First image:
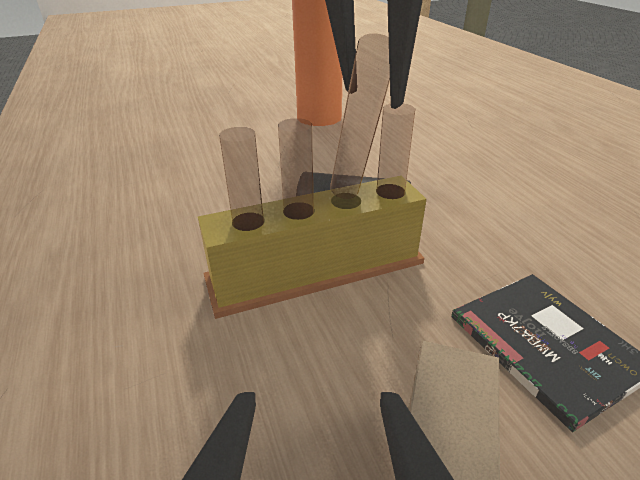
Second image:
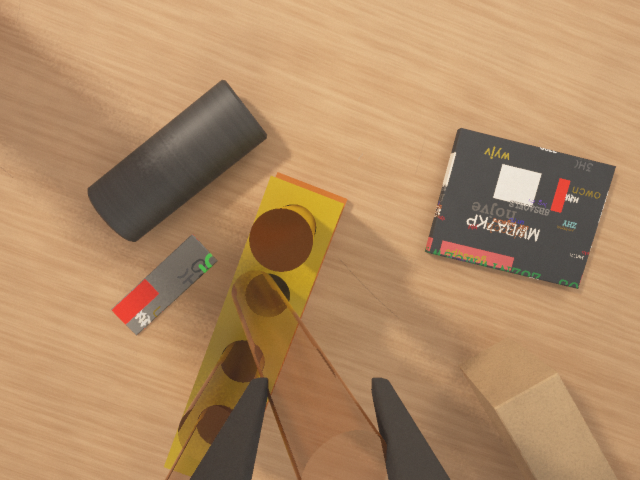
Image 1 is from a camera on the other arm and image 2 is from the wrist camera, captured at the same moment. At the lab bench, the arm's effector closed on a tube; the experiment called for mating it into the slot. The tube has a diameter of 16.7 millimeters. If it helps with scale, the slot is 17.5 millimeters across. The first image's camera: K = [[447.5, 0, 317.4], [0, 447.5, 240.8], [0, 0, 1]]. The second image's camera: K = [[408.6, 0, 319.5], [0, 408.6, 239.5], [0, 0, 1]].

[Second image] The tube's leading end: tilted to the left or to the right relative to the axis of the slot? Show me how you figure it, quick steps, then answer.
Leading end at (253, 290)
50 mm back along its center line: (287, 356)
If it were straight, that would be at (222, 334)
The difference has a component of 63.3 px to the right
At about 3.87 px/mm, that's 63.3 / 3.87 = 16.4 mm
Its tail end leans asin(16.4 / 50) = 19° that way, so its leading end points to the left
=> Left

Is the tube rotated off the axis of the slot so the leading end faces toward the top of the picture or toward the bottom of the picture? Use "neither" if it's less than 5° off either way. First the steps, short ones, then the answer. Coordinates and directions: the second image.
Leading end at (253, 290)
50 mm back along its center line: (287, 356)
If it were straight, that would be at (222, 334)
The difference has a component of 26.7 px toward the bottom of the picture
At about 3.75 px/mm, that's 26.7 / 3.75 = 7.1 mm
Its tail end leans asin(7.1 / 50) = 8° that way, so its leading end points toward the top of the picture
=> Up

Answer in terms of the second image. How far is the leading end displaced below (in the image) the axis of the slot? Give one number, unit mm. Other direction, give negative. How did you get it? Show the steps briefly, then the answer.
Leading end at (253, 290), slot at (267, 295)
Gap along the axis ≈ 4.9 mm
Pushed straight in, it lands at (255, 287)
Its miss has a component of 7.6 px toward the top of the picture
Scale that way ≈ 2.53 px/mm
Offset = 7.6 / 2.53 = 3.0 mm
=> -3.0
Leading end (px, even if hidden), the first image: (344, 188)
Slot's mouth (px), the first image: (346, 200)
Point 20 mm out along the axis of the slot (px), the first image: (347, 169)
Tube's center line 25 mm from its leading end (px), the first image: (351, 158)
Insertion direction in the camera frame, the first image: [0.01, 0.80, 0.60]
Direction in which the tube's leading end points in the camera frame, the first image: [-0.10, 0.54, 0.84]
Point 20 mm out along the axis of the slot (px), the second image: (260, 309)
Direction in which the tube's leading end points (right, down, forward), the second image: [-0.33, -0.23, 0.92]
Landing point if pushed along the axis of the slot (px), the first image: (344, 195)
